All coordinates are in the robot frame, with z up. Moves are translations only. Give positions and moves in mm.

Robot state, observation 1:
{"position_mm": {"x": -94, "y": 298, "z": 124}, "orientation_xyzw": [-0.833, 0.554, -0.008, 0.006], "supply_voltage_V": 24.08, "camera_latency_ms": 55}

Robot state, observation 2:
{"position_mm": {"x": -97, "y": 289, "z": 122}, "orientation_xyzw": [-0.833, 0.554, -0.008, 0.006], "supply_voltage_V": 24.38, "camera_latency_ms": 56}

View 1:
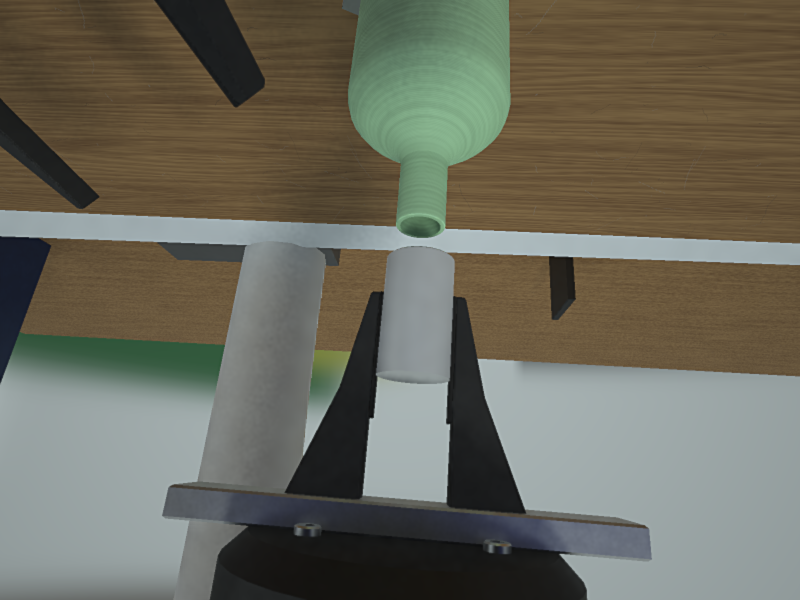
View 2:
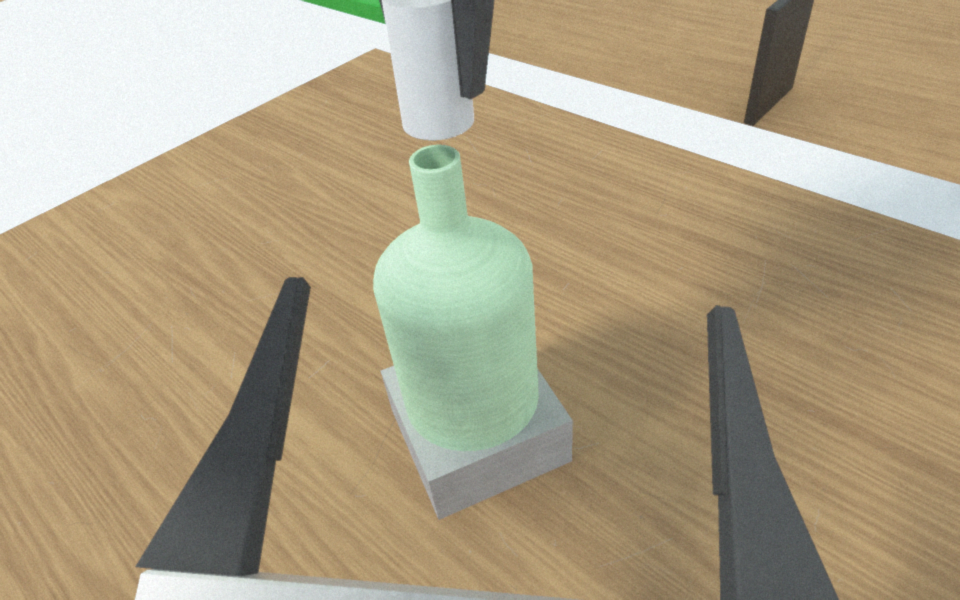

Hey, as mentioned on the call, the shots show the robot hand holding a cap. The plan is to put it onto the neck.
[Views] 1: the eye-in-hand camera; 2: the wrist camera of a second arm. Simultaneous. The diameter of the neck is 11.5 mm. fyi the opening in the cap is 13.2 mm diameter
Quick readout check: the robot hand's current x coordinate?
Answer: -97 mm

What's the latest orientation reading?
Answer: [-0.833, 0.554, -0.008, 0.006]

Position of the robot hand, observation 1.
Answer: {"x": -94, "y": 298, "z": 124}
